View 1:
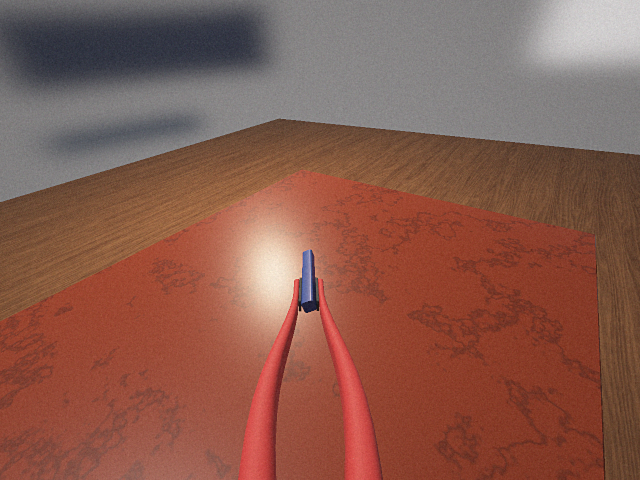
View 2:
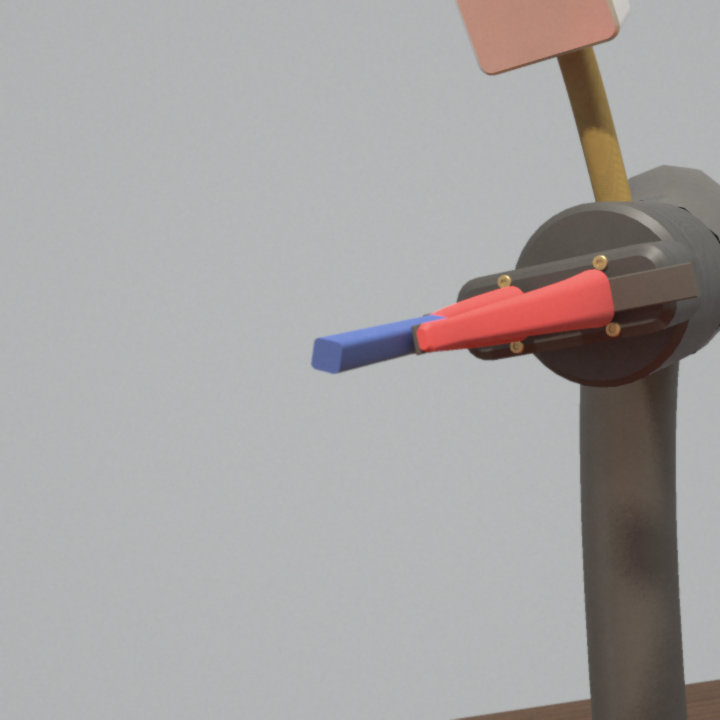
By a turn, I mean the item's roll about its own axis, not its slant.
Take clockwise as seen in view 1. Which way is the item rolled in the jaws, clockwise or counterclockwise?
Counterclockwise
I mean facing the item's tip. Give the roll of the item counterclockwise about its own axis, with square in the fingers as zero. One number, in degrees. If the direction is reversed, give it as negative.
-22
